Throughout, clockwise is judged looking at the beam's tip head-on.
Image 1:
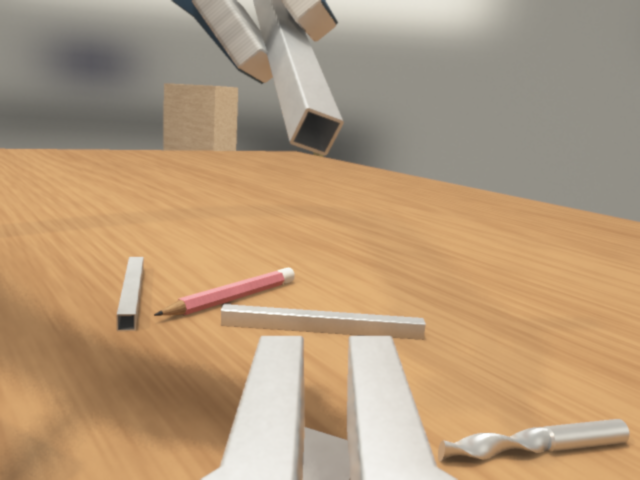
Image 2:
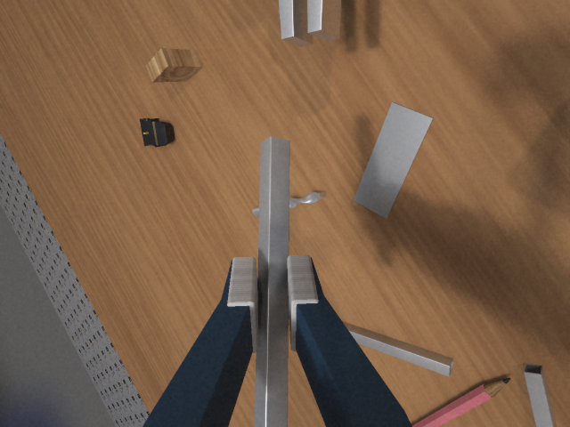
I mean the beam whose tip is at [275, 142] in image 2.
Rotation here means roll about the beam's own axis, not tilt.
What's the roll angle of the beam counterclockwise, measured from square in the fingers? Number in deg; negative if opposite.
29
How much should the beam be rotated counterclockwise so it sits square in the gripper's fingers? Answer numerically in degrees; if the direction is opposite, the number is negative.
-29
